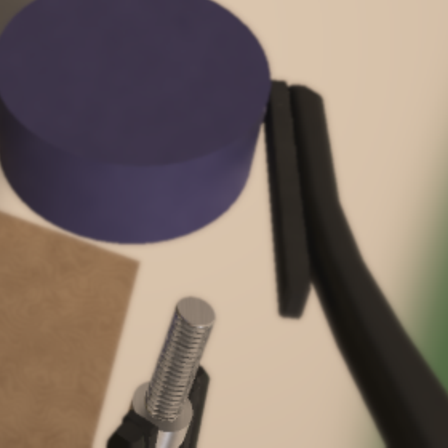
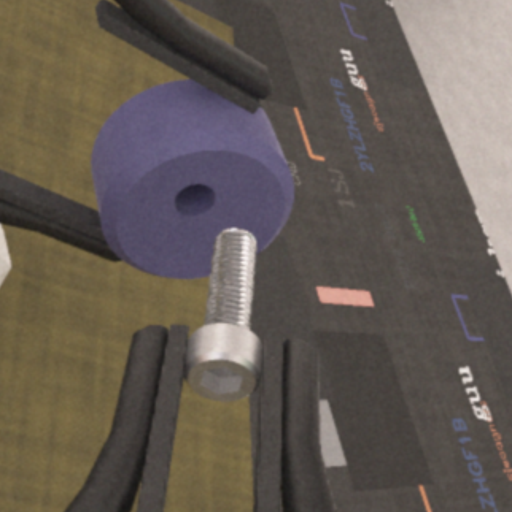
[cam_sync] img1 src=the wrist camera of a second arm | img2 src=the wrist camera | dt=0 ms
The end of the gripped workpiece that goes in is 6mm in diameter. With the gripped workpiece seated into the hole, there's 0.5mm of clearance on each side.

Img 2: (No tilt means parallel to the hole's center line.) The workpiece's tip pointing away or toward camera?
away

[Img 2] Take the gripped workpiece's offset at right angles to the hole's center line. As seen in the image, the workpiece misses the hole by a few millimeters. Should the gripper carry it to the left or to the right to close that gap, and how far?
To the left, 3.9 mm

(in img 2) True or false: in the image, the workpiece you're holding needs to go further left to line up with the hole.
True

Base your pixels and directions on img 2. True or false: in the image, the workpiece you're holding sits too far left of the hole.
False

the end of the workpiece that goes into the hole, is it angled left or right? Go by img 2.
right

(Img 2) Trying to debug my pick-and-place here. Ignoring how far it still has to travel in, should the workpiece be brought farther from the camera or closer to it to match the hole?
Farther

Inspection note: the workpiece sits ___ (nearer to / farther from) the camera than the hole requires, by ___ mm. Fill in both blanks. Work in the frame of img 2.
Nearer to, 10.1 mm

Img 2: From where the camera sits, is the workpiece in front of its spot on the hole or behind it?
in front
